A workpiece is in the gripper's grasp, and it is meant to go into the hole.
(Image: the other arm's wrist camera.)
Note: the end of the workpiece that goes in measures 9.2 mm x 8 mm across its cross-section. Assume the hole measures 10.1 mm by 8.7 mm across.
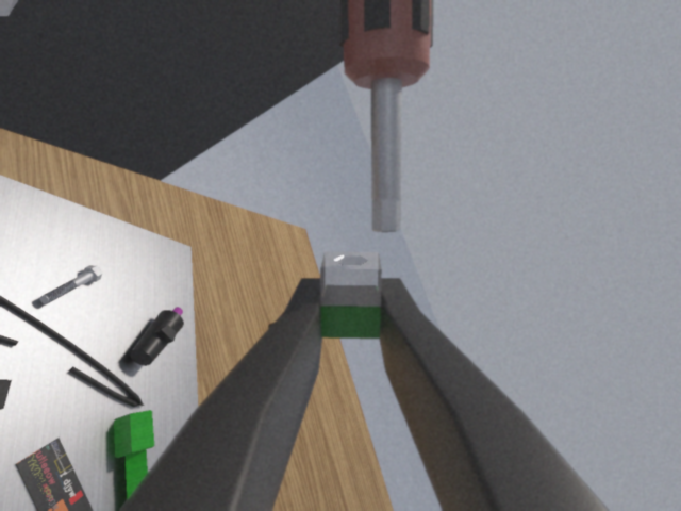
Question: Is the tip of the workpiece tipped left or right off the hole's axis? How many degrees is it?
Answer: right, 2 degrees
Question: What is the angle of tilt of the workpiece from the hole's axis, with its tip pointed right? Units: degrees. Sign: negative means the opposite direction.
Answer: +2
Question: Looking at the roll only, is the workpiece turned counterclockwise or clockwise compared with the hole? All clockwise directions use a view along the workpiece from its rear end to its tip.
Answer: counterclockwise
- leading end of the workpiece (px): x=386, y=230
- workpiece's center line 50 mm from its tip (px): x=386, y=61
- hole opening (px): x=351, y=260
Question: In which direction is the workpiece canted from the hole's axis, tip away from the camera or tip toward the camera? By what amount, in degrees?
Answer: toward, 7 degrees
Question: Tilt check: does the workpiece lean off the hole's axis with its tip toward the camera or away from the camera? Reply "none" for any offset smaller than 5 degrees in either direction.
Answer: toward
